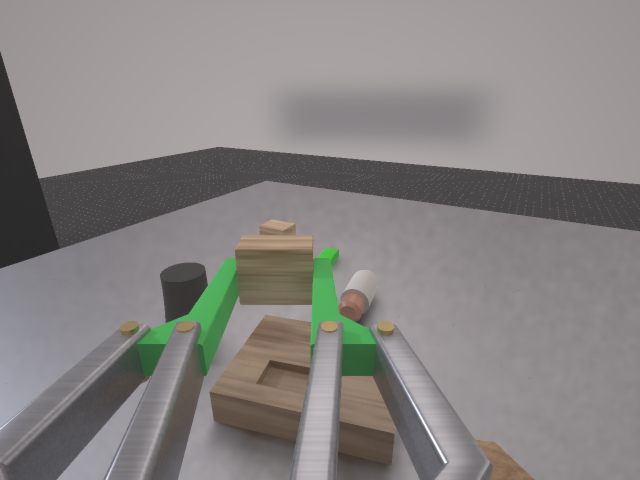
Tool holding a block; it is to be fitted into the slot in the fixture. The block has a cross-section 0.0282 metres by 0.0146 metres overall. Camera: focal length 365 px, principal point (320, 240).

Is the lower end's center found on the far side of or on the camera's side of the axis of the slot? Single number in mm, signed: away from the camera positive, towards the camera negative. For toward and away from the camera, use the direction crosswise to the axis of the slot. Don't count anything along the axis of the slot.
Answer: -0.6
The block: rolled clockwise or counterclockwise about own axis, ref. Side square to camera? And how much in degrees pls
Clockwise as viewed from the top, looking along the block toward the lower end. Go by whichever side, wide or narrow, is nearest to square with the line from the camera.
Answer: 7° clockwise
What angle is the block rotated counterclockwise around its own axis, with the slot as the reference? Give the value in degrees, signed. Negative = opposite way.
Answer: 16
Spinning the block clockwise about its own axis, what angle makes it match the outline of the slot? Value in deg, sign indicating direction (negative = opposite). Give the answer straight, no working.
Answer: 16
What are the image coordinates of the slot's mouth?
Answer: (293, 377)
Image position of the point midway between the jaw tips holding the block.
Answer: (278, 270)
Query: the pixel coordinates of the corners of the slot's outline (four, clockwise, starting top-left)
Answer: (269, 359), (329, 371), (320, 397), (255, 383)
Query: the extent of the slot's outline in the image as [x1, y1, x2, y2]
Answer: [255, 359, 329, 397]
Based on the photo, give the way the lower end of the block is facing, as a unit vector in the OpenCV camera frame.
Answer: [0.00, 0.93, 0.38]
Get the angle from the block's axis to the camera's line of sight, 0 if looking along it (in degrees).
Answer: 59
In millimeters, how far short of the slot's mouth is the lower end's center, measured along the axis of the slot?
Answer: 43.3 mm
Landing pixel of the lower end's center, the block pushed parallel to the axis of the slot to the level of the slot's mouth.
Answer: (283, 379)
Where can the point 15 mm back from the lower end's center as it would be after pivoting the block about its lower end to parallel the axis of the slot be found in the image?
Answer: (276, 261)
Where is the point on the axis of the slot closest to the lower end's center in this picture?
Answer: (289, 293)
